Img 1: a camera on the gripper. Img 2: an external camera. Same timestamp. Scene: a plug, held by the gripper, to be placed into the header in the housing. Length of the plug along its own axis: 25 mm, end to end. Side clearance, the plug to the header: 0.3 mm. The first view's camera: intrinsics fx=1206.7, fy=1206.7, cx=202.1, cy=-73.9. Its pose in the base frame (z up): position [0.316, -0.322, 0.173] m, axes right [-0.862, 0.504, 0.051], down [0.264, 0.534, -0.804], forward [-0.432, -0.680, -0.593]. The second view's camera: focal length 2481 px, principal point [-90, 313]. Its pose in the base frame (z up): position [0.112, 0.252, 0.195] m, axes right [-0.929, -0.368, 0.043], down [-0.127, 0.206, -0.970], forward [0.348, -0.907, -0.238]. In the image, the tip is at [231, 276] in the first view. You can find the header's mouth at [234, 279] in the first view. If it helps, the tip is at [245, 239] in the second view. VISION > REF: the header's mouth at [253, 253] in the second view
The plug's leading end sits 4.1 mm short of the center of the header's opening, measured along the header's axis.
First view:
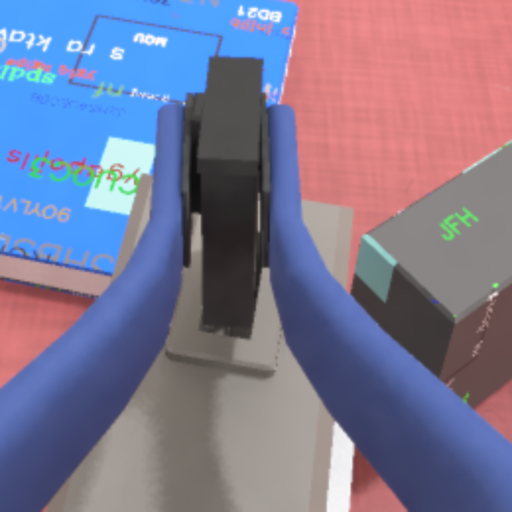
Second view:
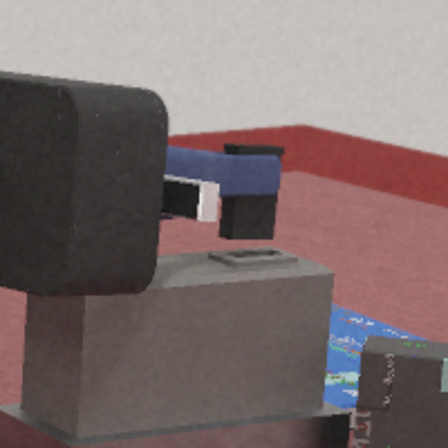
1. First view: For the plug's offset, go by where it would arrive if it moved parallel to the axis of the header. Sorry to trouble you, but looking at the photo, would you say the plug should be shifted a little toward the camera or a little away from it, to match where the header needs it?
away

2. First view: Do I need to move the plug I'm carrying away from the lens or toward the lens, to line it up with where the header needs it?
I need to move it away from the lens.

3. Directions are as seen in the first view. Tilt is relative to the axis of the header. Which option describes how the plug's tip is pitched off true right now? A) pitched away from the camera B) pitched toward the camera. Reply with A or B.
B

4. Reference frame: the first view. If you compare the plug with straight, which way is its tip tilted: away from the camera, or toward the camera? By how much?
Toward the camera, 5 degrees

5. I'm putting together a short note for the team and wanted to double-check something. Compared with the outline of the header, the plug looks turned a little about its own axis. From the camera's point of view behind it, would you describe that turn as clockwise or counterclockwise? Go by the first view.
Counterclockwise

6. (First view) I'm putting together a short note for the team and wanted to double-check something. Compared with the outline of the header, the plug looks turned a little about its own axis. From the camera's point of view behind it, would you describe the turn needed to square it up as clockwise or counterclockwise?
Clockwise

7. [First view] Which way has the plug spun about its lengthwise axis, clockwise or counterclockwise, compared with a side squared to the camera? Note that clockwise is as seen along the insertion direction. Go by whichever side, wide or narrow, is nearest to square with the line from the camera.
Clockwise

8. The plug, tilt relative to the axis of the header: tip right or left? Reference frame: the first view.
Right

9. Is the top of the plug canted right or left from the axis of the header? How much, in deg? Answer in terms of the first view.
4° left

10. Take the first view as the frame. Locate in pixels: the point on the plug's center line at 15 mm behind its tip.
[231, 179]

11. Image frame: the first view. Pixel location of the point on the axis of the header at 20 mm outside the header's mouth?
[246, 164]

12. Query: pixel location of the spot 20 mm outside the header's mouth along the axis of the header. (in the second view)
[259, 180]

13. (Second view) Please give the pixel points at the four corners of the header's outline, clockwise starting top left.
[223, 252], [270, 249], [283, 253], [236, 257]

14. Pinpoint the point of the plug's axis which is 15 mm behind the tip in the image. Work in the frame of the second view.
[251, 183]

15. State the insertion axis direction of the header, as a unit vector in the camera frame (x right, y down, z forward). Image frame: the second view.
[-0.04, 0.97, 0.24]

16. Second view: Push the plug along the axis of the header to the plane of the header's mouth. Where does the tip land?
[244, 253]

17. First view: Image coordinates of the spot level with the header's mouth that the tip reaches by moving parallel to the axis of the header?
[229, 298]
